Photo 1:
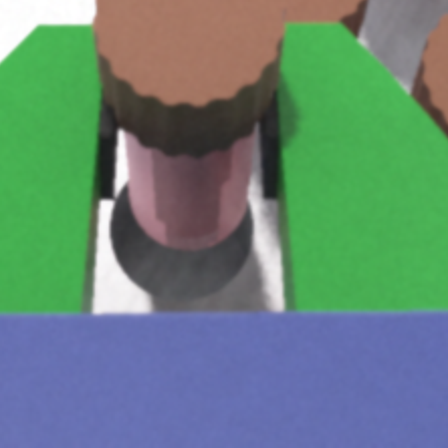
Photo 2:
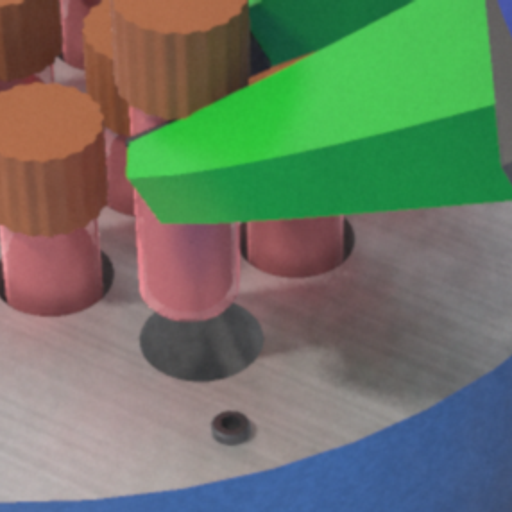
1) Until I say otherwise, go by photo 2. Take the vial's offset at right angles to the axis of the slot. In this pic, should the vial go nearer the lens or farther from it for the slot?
Nearer

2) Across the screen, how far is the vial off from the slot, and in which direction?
1 mm to the left

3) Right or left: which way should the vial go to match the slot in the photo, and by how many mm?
Right, 1 mm

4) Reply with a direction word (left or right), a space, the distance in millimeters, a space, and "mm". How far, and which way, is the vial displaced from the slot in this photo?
left 1 mm
